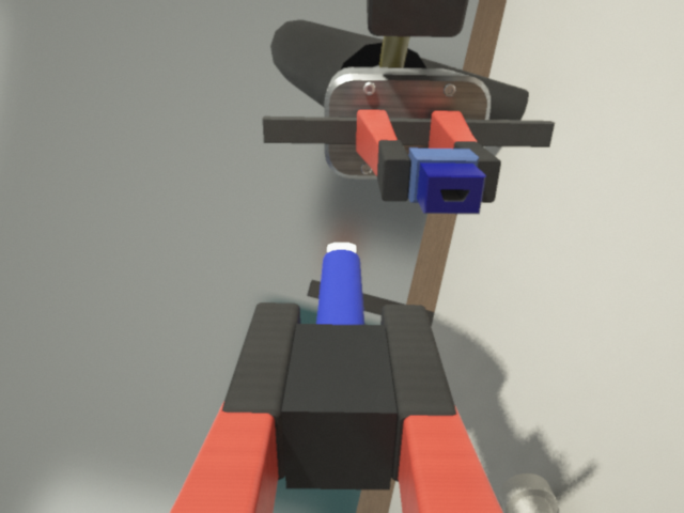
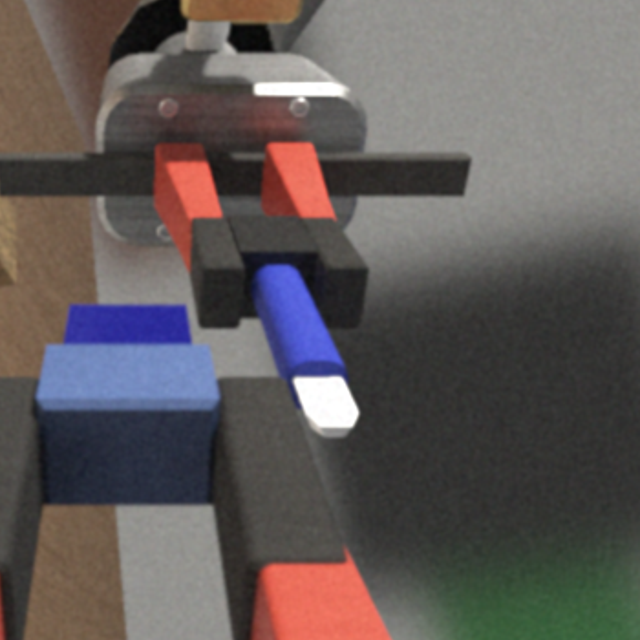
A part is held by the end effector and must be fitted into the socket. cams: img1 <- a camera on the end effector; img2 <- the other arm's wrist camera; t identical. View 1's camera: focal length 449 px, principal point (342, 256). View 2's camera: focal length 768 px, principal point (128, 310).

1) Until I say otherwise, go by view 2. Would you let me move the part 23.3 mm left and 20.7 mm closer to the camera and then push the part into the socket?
Yes. It's already straight, so go ahead.
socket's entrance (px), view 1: (454, 195)
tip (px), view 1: (341, 246)
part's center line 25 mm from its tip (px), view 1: (341, 294)
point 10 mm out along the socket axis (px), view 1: (464, 209)
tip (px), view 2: (335, 431)
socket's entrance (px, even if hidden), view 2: (127, 339)
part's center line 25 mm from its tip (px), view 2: (298, 341)
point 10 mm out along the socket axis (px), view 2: (127, 303)
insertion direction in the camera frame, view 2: [0.00, 0.45, -0.89]
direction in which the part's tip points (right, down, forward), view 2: [0.00, 0.45, -0.89]
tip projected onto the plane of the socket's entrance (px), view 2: (335, 432)
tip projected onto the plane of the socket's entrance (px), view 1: (341, 245)
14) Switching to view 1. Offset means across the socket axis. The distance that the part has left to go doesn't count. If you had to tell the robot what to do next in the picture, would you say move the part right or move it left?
I'd say move it right.
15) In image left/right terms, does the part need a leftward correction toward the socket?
No
